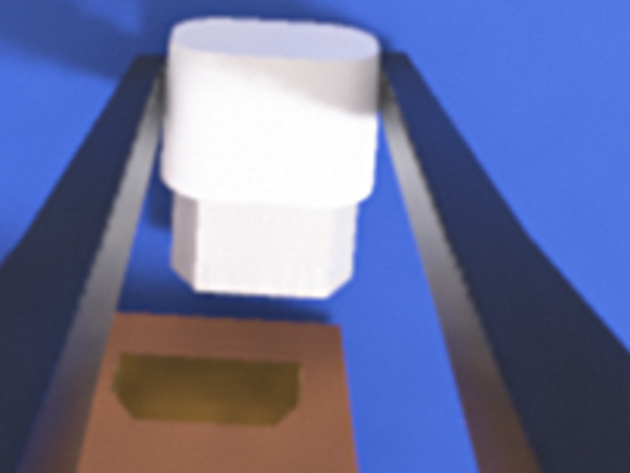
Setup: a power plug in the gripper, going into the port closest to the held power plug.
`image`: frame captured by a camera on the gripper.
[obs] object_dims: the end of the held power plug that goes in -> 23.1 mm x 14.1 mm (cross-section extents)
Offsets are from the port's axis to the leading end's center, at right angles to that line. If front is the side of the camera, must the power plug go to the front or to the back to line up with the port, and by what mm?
To the front, 11.5 mm.
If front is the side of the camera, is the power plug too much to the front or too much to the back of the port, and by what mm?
Too much to the back, 11.5 mm.
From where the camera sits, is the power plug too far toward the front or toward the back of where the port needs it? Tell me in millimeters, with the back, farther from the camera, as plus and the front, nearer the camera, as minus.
+11.5 mm
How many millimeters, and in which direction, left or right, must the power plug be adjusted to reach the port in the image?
6.0 mm, left
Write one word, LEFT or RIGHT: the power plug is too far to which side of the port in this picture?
RIGHT
